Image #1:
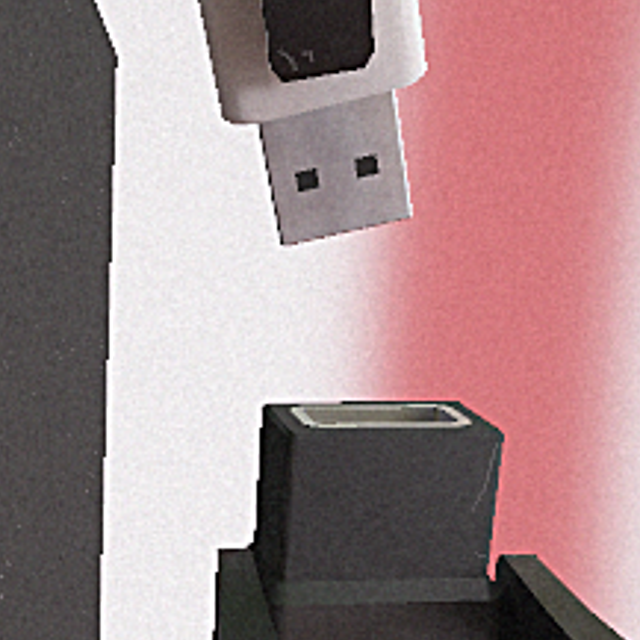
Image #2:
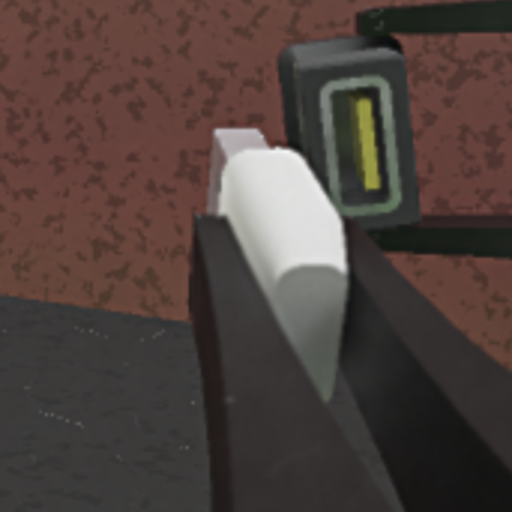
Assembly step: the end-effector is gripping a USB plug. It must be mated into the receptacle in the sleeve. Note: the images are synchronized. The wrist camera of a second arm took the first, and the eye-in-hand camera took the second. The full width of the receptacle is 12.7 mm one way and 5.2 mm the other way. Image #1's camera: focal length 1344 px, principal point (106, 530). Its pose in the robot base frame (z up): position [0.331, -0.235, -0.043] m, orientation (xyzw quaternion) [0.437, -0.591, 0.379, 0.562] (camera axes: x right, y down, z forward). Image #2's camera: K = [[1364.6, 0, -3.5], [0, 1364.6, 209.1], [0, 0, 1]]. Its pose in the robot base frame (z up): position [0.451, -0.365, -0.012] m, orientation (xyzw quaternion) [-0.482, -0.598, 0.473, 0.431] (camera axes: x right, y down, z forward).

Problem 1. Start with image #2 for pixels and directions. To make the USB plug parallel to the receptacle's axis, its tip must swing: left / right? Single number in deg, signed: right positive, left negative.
11

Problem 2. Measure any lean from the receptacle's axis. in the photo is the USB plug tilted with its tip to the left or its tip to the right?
left

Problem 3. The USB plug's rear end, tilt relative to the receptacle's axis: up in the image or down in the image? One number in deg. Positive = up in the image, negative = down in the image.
-15

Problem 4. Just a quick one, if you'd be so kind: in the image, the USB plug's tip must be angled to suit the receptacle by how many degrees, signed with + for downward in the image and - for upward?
+15°

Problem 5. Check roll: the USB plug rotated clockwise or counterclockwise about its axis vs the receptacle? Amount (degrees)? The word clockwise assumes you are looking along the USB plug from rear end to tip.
10° clockwise

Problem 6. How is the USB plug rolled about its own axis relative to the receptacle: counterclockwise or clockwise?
clockwise

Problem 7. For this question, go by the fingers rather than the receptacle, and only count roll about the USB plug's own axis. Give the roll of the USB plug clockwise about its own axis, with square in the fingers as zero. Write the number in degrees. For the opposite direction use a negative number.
0

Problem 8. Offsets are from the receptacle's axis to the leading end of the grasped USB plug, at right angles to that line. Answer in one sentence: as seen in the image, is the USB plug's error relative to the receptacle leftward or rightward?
Its error is leftward.

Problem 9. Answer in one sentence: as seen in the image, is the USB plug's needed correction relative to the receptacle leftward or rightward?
Its needed correction is rightward.

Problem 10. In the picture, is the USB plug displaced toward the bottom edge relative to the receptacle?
Yes
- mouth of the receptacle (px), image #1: (379, 416)
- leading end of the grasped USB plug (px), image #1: (344, 225)
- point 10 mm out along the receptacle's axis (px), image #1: (389, 300)
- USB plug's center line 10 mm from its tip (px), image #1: (326, 119)
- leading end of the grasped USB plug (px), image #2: (231, 185)
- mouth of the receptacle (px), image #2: (360, 146)
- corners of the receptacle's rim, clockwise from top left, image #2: (329, 91), (379, 84), (391, 202), (341, 207)
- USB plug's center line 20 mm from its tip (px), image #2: (276, 279)
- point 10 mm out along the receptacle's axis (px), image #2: (370, 159)
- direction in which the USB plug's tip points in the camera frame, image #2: [-0.04, -0.41, 0.91]
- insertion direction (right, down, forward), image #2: [0.16, -0.17, 0.97]
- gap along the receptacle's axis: 15 mm
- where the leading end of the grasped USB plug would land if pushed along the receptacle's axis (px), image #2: (230, 165)
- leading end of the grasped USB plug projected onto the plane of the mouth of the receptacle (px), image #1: (332, 379)
